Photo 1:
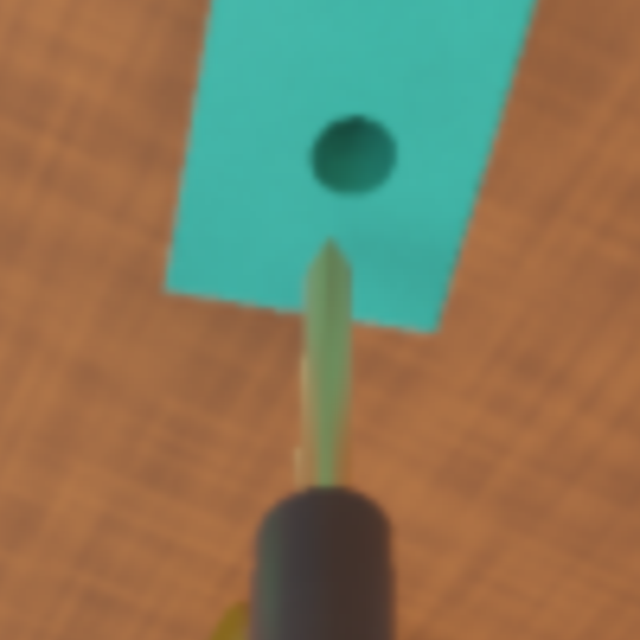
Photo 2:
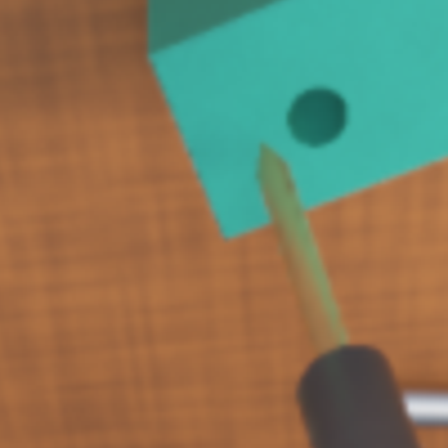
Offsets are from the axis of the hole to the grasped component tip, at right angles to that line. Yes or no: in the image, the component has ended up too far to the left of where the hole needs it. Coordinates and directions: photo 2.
Yes
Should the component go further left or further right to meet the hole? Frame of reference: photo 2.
right
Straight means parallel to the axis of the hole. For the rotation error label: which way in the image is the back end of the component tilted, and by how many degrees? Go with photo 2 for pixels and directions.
Right, 8°
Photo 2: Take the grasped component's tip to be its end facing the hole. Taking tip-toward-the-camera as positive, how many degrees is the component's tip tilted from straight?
2 degrees
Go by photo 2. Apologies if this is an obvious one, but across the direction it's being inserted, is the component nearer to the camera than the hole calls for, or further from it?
further
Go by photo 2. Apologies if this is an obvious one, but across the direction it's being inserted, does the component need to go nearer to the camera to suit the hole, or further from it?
nearer
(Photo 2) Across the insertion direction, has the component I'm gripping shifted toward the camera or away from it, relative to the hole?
It has shifted away from the camera.
